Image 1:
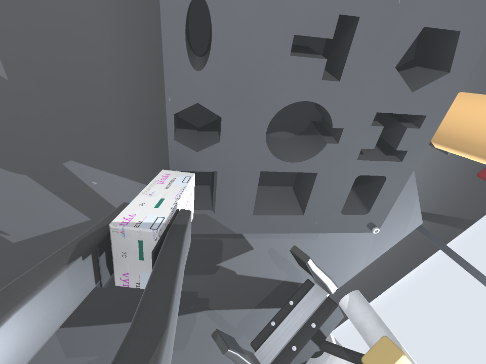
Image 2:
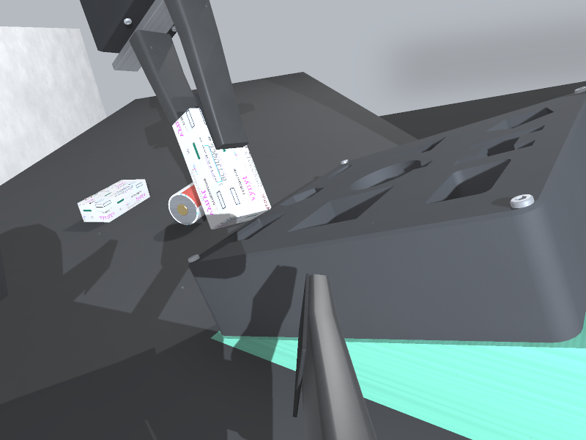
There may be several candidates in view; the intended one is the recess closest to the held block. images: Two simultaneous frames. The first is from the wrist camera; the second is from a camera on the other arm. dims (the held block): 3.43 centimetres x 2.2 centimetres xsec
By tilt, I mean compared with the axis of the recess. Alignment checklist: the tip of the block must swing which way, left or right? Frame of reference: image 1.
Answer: left
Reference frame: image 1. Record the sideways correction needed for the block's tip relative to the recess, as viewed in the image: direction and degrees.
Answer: Left, 11.7°
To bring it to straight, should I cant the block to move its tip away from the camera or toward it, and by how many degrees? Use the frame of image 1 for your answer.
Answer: Tip toward the camera, 13.1°
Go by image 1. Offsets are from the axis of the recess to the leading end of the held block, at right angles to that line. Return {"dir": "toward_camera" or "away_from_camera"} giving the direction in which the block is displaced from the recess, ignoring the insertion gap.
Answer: {"dir": "toward_camera"}
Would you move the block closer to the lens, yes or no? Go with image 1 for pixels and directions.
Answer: No
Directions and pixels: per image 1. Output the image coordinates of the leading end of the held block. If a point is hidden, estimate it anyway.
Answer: (178, 193)
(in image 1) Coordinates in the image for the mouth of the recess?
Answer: (196, 193)
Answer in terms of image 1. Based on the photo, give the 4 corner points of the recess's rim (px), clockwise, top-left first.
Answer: (178, 172), (214, 173), (212, 212), (180, 212)
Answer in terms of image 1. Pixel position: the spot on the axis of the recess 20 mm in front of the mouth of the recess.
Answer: (195, 212)
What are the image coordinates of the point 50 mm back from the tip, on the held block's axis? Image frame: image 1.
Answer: (153, 233)
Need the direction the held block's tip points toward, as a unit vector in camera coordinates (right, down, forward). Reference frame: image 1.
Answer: [0.06, -0.38, 0.92]
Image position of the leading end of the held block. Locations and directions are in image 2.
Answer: (242, 219)
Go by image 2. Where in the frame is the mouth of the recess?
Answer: (254, 227)
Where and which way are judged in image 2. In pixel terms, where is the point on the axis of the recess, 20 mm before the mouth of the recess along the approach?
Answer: (241, 197)
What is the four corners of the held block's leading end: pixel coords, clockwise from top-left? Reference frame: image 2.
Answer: (213, 229), (231, 218), (270, 209), (251, 219)
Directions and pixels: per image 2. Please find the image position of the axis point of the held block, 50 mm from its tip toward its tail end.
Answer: (214, 147)
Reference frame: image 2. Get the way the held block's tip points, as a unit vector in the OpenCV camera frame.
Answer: [0.37, 0.92, -0.11]
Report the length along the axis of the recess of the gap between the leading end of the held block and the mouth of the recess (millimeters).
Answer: 6 mm
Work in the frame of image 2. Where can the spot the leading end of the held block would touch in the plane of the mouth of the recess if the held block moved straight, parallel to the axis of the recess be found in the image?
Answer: (245, 227)
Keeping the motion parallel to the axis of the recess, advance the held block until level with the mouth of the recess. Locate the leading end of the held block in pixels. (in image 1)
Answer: (179, 188)
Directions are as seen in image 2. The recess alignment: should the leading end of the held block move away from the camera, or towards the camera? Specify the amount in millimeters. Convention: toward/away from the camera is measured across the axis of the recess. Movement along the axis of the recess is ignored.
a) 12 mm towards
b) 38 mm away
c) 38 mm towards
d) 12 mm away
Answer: a
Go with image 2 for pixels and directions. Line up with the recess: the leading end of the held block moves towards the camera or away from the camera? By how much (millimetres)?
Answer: towards, 12 mm
